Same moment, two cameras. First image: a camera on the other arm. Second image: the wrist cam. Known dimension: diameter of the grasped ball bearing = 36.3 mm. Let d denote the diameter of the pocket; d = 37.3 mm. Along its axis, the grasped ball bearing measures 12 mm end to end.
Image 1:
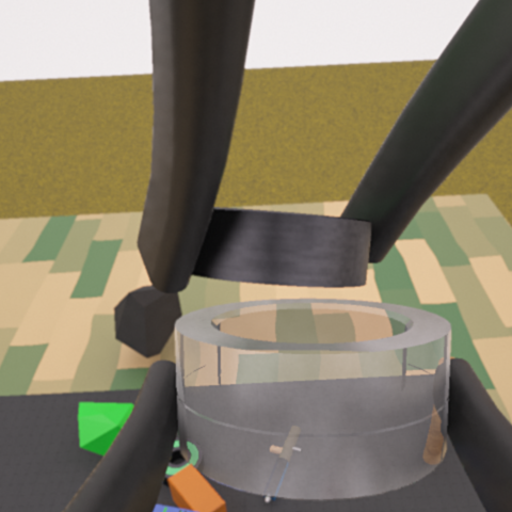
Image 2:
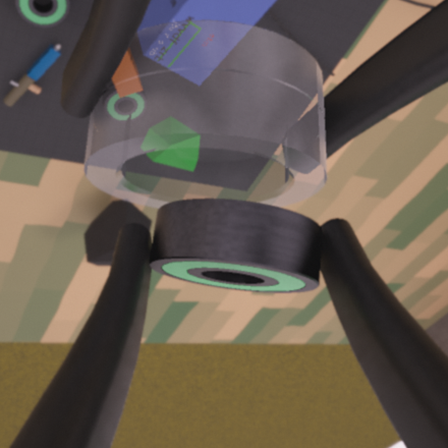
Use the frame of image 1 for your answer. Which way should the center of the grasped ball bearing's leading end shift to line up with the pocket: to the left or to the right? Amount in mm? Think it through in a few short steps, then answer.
Leading end at (271, 275), pocket at (311, 319)
Gap along the axis ≈ 9.0 mm
Pushed straight in, it lands at (271, 321)
Its miss has a component of 39.8 px to the left
Scale that way ≈ 5.1 px/mm
Offset = 39.8 / 5.1 = 7.8 mm
Answer: right, 7.8 mm
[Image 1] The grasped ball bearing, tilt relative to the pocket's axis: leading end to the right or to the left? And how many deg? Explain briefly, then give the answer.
Leading end at (271, 275)
10 mm back along its center line: (275, 223)
If it were straight, that would be at (270, 223)
The difference has a component of 4.2 px to the right
At about 5.27 px/mm, that's 4.2 / 5.27 = 0.8 mm
Its tail end leans asin(0.8 / 10) = 5° that way, so its leading end points to the left
Answer: left, 5 degrees
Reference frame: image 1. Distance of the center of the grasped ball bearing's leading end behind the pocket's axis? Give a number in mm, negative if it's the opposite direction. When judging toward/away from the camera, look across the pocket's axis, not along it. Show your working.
Image 1: leading end at (271, 275), pocket at (311, 319)
Image 2: leading end at (238, 224), pocket at (204, 181)
Let g be the gap along the axis, d the offset away from image 1's camera, and s the offset to the right in image 1
s ≈ -7.8 mm
In image 1 it looks 8.3 mm out along the axis: 0.98 g + 0.2 d + 0.01 s = 8.3
In image 2 it looks 7.7 mm across the axis (right is positive): -0.51 d - 0.86 s = 7.7
Solving: g = 8.9 mm, d = -1.9 mm
Answer: -1.9
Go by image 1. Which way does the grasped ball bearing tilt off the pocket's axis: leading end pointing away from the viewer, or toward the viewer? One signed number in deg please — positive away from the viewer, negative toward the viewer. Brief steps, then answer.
If it were straight, the grasped ball bearing would be seen about 83° from end-on
It's seen about 85° from end-on
Its tail end leans 85 - 83 = 2° away from the viewer, so its leading end points toward the viewer
Answer: -2
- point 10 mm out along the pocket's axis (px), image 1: (311, 269)
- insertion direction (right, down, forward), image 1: [0.00, 0.99, 0.15]
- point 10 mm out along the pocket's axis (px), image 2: (203, 225)
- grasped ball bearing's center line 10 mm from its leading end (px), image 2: (233, 269)
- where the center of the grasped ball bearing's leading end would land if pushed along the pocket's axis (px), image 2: (238, 185)
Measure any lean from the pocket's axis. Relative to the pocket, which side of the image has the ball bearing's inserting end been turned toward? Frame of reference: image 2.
Right
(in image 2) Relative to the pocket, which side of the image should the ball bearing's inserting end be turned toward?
Left
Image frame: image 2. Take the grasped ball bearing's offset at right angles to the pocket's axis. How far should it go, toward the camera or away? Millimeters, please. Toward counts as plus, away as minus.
+2.5 mm
